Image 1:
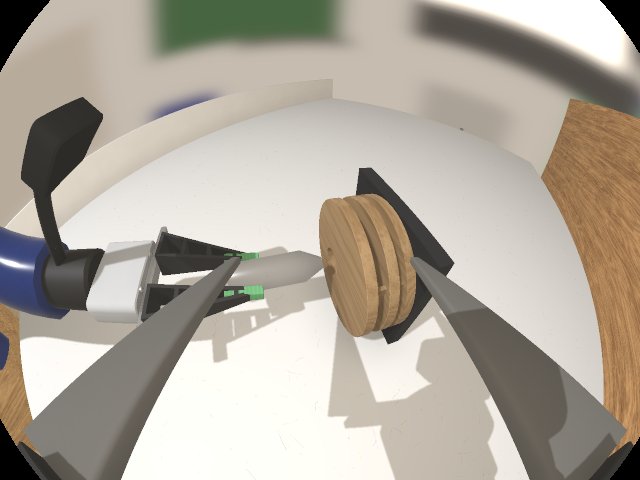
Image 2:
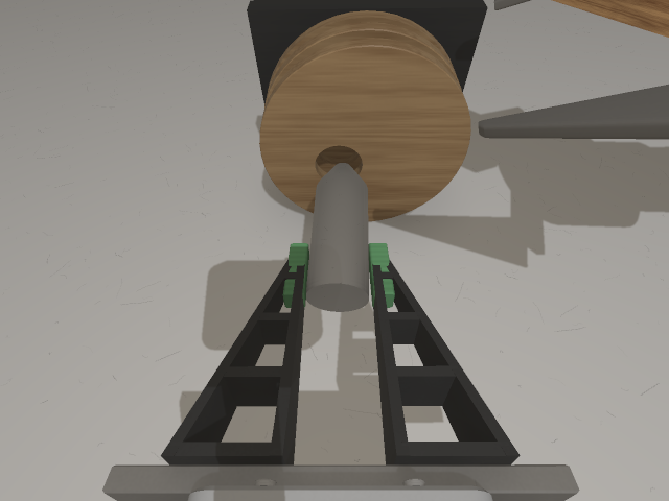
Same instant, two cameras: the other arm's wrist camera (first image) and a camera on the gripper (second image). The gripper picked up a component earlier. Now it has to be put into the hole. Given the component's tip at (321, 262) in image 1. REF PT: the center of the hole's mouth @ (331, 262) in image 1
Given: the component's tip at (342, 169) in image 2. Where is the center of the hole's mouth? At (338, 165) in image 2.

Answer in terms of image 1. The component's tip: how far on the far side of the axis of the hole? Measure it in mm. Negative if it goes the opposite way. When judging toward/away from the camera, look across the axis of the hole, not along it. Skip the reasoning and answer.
-5

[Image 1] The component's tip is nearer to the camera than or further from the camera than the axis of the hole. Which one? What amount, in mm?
5 mm nearer

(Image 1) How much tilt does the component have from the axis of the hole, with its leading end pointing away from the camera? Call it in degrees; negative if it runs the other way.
-3

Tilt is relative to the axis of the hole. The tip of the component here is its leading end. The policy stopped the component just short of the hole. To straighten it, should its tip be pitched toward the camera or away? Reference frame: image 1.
Its tip should be pitched away from the camera.
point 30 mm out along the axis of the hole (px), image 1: (295, 269)
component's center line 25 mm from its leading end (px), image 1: (290, 268)
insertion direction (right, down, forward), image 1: [0.96, -0.18, 0.23]
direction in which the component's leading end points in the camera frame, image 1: [0.97, -0.18, 0.17]
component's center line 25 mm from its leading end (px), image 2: (341, 207)
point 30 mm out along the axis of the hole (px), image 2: (339, 206)
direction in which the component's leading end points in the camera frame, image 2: [0.04, -0.84, 0.54]
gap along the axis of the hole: 10 mm
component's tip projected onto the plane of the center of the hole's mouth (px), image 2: (342, 157)
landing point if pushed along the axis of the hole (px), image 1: (333, 260)
